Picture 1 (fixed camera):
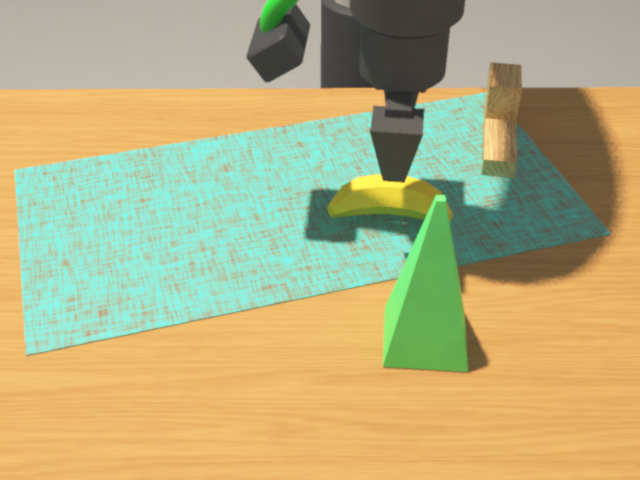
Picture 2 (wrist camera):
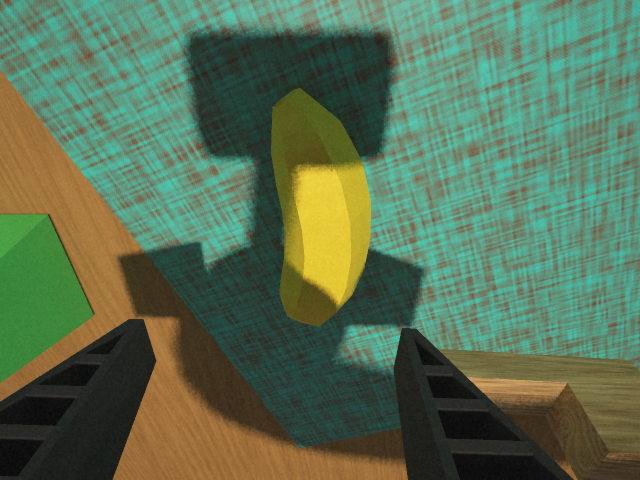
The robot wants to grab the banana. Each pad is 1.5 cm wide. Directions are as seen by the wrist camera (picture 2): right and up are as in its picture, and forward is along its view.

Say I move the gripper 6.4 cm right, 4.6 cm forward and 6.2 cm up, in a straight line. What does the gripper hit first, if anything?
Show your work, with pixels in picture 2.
Path of the gripper's tip: (274, 345) to (463, 142)
Height above the table: 6.0 cm to -1.4 cm
After 5.2 cm, a finger hits the banana at (291, 195).
Answer: The banana

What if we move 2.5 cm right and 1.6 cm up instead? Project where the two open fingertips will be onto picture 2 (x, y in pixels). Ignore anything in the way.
(253, 274) and (500, 282)
